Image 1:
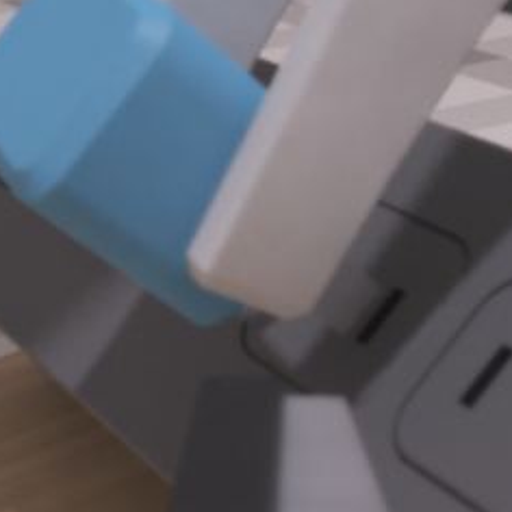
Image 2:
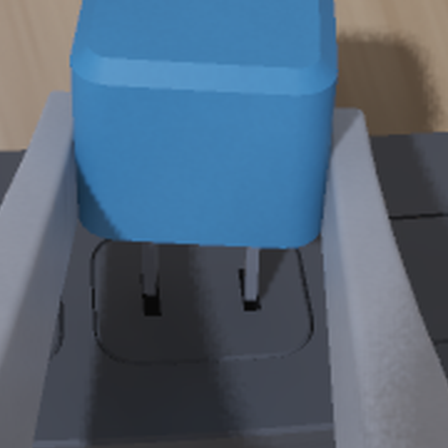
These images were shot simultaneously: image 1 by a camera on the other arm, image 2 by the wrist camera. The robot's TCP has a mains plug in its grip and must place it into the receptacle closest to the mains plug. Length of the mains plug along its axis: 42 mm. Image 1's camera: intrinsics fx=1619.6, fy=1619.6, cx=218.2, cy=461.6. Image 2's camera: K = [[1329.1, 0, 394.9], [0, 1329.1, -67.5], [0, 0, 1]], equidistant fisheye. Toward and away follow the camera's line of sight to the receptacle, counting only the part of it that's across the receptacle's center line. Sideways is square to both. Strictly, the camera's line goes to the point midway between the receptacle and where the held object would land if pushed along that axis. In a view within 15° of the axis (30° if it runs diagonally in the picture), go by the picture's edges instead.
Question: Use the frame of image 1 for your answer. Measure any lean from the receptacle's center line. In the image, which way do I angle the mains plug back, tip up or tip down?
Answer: Tip down
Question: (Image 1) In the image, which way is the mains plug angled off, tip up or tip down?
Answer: Tip up
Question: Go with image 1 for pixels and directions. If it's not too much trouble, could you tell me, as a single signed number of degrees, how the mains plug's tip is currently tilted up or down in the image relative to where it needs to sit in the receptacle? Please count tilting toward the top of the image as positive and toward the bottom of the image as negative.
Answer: +3.5°
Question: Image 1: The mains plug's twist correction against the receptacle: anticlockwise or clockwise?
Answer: The twist correction is anticlockwise.
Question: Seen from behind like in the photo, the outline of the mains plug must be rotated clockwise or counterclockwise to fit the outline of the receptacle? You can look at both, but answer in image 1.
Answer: counterclockwise
